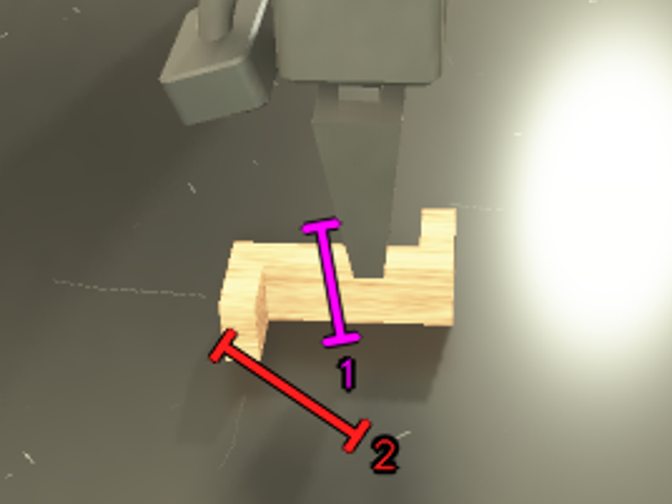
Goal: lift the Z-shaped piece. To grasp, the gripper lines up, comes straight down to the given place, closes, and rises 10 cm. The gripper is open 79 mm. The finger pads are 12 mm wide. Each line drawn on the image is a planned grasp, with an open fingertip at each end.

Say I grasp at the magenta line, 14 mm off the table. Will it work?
Yes.
